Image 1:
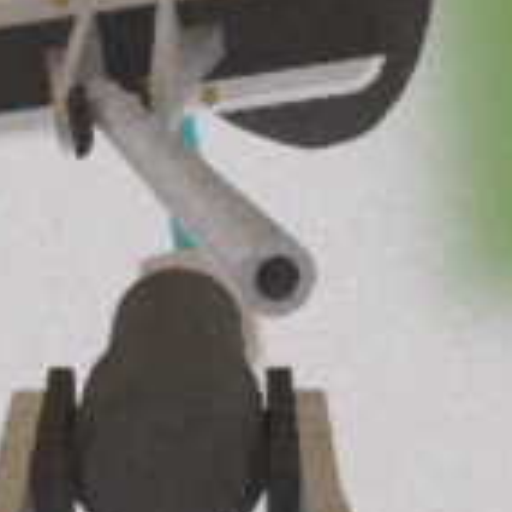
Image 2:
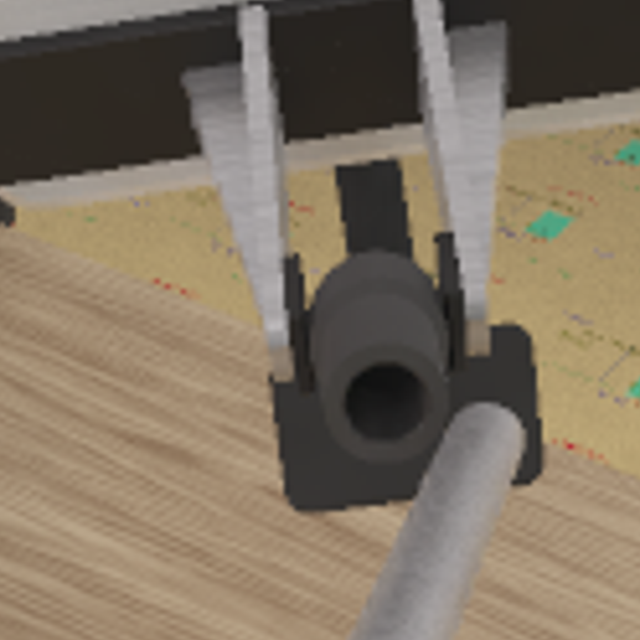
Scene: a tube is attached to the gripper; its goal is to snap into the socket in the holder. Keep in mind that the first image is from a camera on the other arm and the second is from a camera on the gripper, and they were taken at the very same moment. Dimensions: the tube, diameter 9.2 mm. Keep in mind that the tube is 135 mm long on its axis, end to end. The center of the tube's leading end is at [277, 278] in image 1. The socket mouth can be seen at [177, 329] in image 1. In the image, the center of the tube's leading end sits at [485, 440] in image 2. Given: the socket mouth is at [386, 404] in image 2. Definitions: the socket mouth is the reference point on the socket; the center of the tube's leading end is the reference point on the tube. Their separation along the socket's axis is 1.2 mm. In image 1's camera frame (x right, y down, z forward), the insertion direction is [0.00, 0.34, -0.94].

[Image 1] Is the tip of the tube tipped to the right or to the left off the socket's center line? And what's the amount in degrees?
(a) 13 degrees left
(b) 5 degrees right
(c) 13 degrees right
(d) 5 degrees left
c
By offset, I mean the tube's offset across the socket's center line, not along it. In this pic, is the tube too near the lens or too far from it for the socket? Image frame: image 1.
Too near
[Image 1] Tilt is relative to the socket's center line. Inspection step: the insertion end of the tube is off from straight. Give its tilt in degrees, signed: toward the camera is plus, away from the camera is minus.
3°
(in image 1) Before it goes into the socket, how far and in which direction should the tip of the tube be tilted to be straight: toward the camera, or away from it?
3° away from the camera
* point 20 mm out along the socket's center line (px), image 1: [181, 268]
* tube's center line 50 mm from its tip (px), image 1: [184, 183]
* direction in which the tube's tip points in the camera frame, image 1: [0.23, 0.27, -0.93]
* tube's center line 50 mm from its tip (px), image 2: [409, 623]
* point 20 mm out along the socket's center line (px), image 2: [394, 471]
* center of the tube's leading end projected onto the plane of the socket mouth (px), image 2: [484, 436]
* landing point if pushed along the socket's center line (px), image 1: [277, 282]
